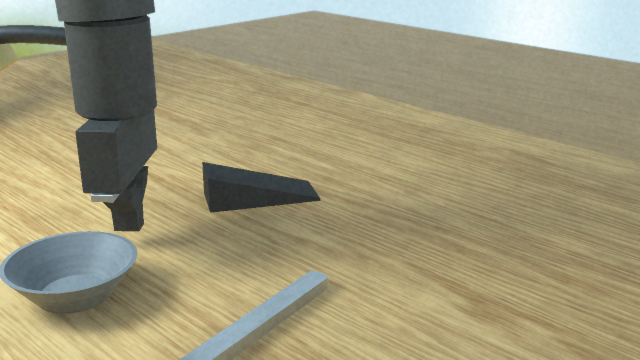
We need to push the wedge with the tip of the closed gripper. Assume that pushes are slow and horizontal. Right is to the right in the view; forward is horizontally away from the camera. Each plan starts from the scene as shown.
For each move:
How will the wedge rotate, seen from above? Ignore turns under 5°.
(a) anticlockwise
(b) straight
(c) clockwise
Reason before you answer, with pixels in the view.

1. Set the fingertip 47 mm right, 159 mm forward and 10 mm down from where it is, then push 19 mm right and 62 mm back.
Center of mass: (246, 188)
Path: (210, 171) to (220, 194)
Looking along the push, its line passes 25 mm right of the center of mass.
Pushing on the right turns it counterclockwise.
Answer: a

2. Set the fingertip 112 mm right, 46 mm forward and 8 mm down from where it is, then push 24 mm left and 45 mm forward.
Center of mass: (246, 188)
Path: (263, 213) to (242, 194)
Looking along the push, its line passes 7 mm left of the center of mass.
Pushing on the left turns it clockwise.
Answer: c

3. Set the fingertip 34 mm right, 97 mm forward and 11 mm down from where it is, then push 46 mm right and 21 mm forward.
Center of mass: (246, 188)
Path: (187, 195) to (237, 187)
Looking along the push, its line passes 19 mm left of the center of mass.
Pushing on the left turns it clockwise.
Answer: c

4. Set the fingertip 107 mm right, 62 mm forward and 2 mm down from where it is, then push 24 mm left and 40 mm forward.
Center of mass: (246, 188)
Path: (259, 200) to (238, 184)
Looking along the push, its line passes 6 mm left of the center of mass.
Pushing on the left turns it clockwise.
Answer: c
